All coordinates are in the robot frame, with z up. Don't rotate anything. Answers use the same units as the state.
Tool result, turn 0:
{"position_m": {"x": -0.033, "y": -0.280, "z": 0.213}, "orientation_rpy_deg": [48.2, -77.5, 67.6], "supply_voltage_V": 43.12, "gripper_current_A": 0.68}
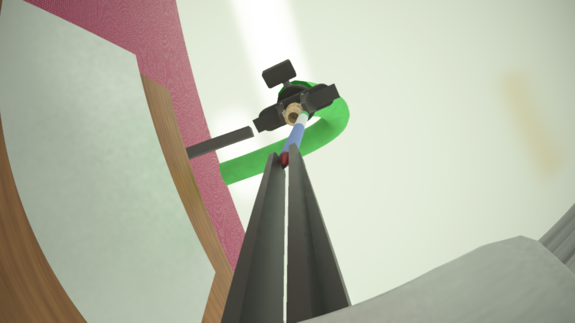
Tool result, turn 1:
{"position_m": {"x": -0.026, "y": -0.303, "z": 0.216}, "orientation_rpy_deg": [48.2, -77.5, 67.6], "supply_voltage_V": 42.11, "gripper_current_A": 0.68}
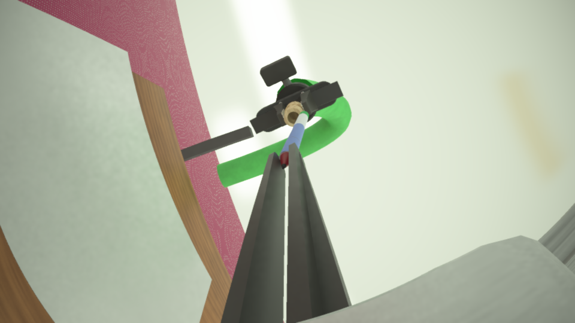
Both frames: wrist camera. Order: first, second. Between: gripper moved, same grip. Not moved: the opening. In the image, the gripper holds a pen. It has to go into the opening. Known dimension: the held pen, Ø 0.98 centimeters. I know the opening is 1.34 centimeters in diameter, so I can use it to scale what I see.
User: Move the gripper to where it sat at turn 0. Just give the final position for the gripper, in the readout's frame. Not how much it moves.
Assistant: {"x": -0.033, "y": -0.280, "z": 0.213}
